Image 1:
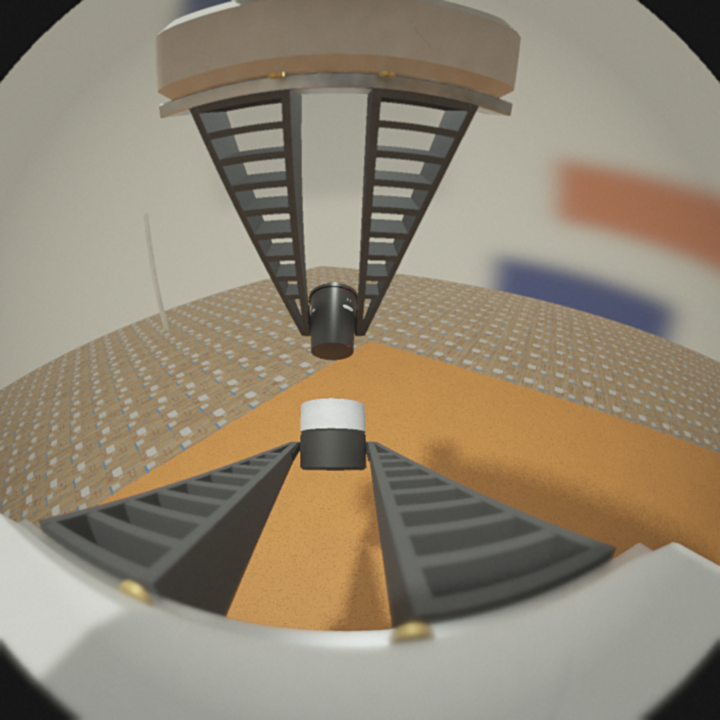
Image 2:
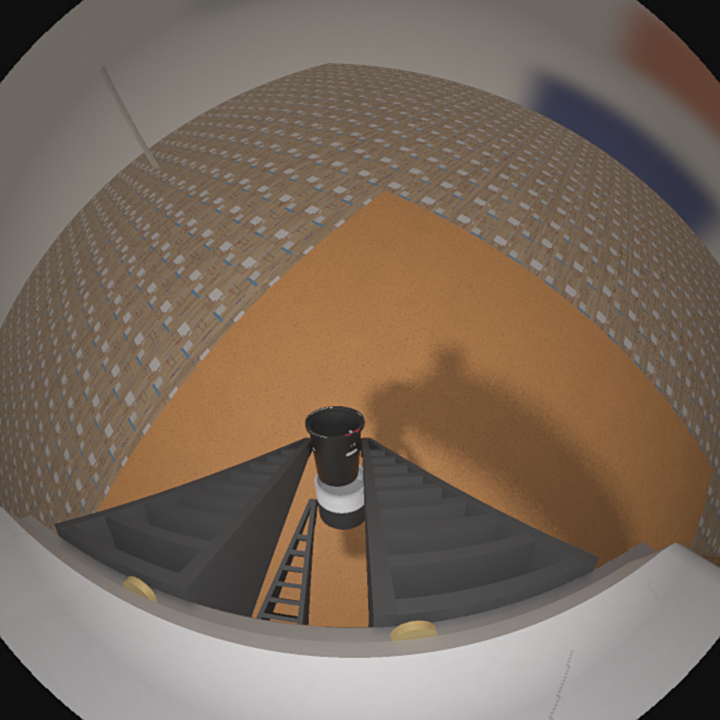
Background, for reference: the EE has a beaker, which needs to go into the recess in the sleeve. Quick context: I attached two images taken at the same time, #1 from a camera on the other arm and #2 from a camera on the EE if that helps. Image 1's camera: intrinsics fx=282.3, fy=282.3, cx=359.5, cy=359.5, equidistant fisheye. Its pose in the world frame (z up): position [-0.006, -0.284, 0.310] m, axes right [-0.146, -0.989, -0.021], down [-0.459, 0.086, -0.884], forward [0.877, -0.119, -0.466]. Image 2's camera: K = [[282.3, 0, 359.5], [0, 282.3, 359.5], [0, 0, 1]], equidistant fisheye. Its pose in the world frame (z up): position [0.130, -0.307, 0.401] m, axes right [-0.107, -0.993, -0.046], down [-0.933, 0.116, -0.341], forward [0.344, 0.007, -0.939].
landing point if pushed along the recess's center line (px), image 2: (340,501)

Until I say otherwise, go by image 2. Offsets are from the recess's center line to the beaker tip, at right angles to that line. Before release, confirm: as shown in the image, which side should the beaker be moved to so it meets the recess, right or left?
Right

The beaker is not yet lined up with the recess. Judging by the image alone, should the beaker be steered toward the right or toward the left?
Toward the right
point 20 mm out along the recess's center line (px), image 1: (333,373)

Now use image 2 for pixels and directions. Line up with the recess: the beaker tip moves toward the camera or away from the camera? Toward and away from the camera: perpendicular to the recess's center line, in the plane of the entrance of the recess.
away

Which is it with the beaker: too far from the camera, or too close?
Too close to the camera, 21 mm.
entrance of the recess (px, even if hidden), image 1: (333,406)
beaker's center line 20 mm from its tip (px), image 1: (333,318)
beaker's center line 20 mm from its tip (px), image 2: (336,443)
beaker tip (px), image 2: (337,472)
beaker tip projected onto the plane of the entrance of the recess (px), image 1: (331,397)
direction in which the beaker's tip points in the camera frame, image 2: [0.01, 0.94, 0.34]
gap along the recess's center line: 24 mm
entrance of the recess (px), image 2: (341,478)
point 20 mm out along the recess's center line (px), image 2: (340,454)
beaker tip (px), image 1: (332,352)
